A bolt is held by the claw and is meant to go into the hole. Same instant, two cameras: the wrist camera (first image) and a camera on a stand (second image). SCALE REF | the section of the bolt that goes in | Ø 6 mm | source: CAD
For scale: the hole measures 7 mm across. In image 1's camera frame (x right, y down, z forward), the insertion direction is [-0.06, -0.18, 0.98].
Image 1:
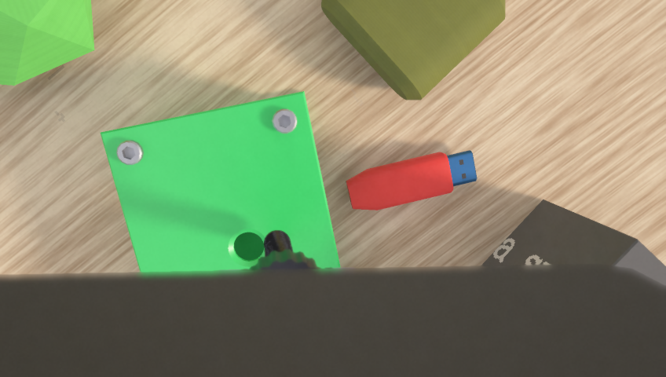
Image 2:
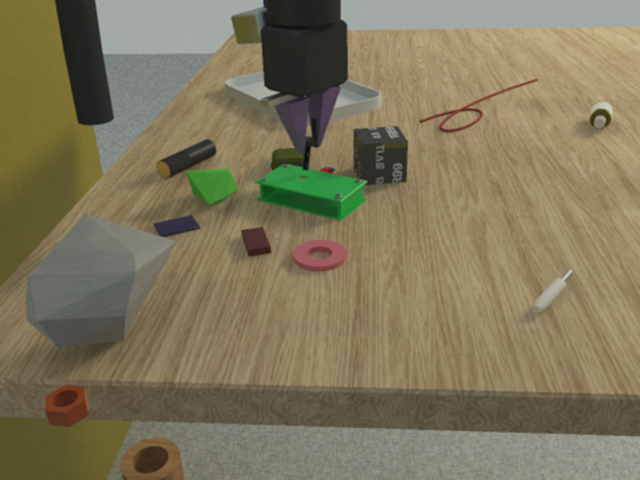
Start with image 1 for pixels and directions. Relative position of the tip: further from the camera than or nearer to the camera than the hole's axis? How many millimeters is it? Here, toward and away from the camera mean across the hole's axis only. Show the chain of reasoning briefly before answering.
Image 1: tip at (276, 242), hole at (248, 247)
Image 2: tip at (305, 169), hole at (302, 177)
Let g be the gap along the axis, d the offset away from image 1's camera, and s the offset to the right in image 1
s ≈ 5.8 mm
In image 1 it looks -3.3 mm out along the axis: 0.31 g + 0.95 d - 0.08 s = -3.3
In image 2 it looks 7.0 mm out along the axis: 0.92 g - 0.35 d + 0.19 s = 7.0
Solving: g = 4.7 mm, d = -4.5 mm
Final answer: nearer, 4.5 mm

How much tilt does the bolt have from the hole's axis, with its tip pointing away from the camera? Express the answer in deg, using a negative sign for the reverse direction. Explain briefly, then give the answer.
Tip at (276, 242)
10 mm back along its center line: (279, 259)
If it were straight, that would be at (274, 256)
The difference has a component of 1.6 px further from the camera
At about 4.81 px/mm, that's 1.6 / 4.81 = 0.3 mm
Its back end leans asin(0.3 / 10) = 2° that way, so its tip points nearer to the camera
Final answer: -2

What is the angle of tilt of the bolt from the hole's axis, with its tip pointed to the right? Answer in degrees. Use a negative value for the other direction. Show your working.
Tip at (276, 242)
10 mm back along its center line: (279, 259)
If it were straight, that would be at (274, 256)
The difference has a component of 6.4 px to the right
At about 5.0 px/mm, that's 6.4 / 5.0 = 1.3 mm
Its back end leans asin(1.3 / 10) = 7° that way, so its tip points to the left
Final answer: -7
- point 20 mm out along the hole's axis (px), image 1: (236, 279)
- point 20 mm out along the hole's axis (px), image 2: (301, 155)
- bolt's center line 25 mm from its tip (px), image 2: (308, 141)
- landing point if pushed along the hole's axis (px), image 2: (305, 174)
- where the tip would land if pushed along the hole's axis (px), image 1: (278, 236)
